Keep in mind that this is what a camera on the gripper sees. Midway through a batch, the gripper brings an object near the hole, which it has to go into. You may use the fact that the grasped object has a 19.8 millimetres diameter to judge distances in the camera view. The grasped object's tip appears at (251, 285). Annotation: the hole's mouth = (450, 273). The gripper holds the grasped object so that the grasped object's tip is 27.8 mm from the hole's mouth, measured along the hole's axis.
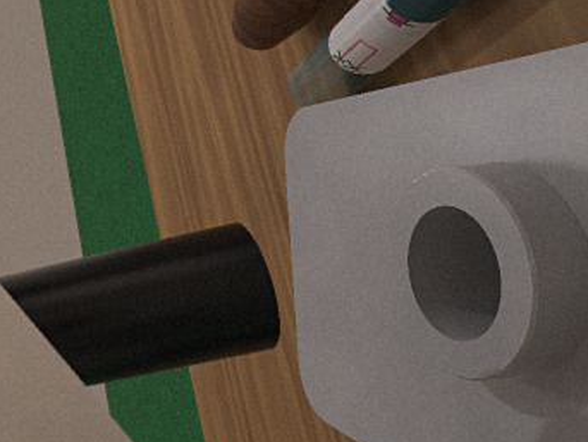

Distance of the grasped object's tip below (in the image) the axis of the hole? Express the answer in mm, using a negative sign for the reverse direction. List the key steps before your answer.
Tip at (251, 285), hole at (450, 273)
Gap along the axis ≈ 27.8 mm
Pushed straight in, it lands at (444, 268)
Its miss has a component of 5.6 px up in the image
Scale that way ≈ 6.82 px/mm
Offset = 5.6 / 6.82 = 0.8 mm
Final answer: -0.8

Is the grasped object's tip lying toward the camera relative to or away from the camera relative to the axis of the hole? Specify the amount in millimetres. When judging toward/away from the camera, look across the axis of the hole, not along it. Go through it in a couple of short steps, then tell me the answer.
Tip at (251, 285), hole at (450, 273)
Gap along the axis ≈ 27.8 mm
Pushed straight in, it lands at (444, 268)
Its miss has a component of 5.2 px away from the camera
Scale that way ≈ 4.46 px/mm
Offset = 5.2 / 4.46 = 1.2 mm
Final answer: away, 1.2 mm

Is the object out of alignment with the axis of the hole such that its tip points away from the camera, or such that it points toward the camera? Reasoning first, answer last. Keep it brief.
If it were straight, the object would be seen about 69° from end-on
It's seen about 75° from end-on
Its tail end leans 75 - 69 = 6° away from the camera, so its tip points toward the camera
Final answer: toward

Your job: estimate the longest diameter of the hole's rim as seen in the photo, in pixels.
138 px

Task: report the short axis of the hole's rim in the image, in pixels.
90 px

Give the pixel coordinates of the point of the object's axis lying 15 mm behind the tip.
(151, 306)

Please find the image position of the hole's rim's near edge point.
(499, 269)

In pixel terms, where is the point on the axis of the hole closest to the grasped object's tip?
(255, 290)

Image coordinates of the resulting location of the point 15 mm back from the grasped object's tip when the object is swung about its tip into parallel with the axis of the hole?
(151, 294)
